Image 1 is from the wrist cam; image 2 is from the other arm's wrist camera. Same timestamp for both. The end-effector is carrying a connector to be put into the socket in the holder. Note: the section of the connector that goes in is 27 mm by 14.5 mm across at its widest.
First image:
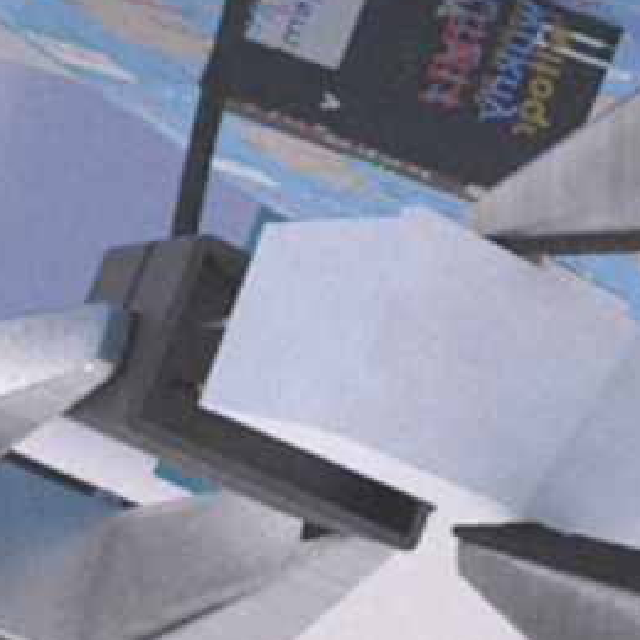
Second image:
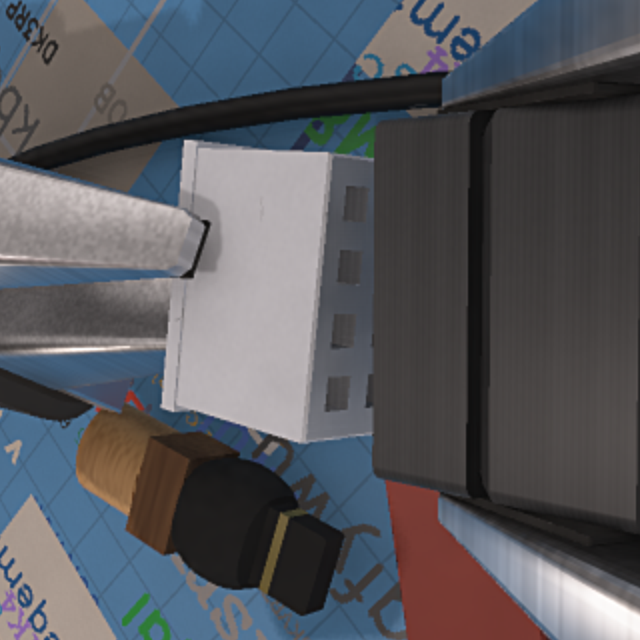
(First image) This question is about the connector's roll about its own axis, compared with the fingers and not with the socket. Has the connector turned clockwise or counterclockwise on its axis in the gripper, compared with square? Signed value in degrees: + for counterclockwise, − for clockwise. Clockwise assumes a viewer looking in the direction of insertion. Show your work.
Across its leading end, its midline runs from (338, 463) to (399, 291)
Square in the fingers, that would run from (366, 468) to (372, 284)
So it's rolled about 21° clockwise
Final answer: -21

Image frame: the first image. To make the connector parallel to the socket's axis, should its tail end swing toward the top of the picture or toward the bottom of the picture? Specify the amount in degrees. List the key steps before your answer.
Leading end at (369, 376)
10 mm back along its center line: (452, 387)
If it were straight, that would be at (443, 383)
The difference has a component of 3.4 px toward the bottom of the picture
At about 14.02 px/mm, that's 3.4 / 14.02 = 0.2 mm
Its tail end leans asin(0.2 / 10) = 1° that way, so its leading end points toward the top of the picture
Final answer: Up, 1 deg

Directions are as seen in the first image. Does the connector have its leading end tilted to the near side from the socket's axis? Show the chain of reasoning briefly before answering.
If it were straight, the connector would be seen about 31° from end-on
It's seen about 36° from end-on
Its tail end leans 36 - 31 = 5° to the far side, so its leading end points to the near side
Final answer: Yes
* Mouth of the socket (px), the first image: (310, 397)
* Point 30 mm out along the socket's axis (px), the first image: (538, 426)
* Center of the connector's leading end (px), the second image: (367, 299)
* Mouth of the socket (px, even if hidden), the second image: (436, 296)
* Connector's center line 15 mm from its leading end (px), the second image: (254, 281)
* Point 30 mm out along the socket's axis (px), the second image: (203, 284)
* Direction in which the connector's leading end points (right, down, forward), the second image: [0.63, 0.10, -0.77]
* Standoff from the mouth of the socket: 9.2 mm
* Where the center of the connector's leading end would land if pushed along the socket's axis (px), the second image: (450, 304)
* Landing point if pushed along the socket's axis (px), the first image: (312, 371)

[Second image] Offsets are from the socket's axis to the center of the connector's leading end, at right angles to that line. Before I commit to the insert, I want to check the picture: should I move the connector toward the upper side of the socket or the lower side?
Move it toward the upper side in the picture.
